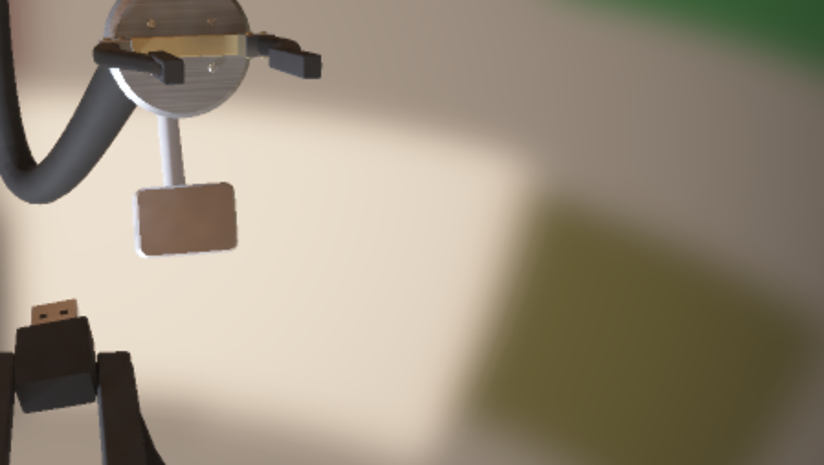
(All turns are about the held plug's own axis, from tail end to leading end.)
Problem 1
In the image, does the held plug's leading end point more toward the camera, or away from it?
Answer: away
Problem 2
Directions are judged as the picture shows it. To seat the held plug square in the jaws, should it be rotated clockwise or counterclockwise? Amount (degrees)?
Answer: clockwise, 13 degrees
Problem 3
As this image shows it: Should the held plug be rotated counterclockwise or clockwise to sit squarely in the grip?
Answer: clockwise
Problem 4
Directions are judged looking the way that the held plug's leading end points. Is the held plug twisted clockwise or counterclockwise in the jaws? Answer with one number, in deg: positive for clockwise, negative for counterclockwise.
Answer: -13
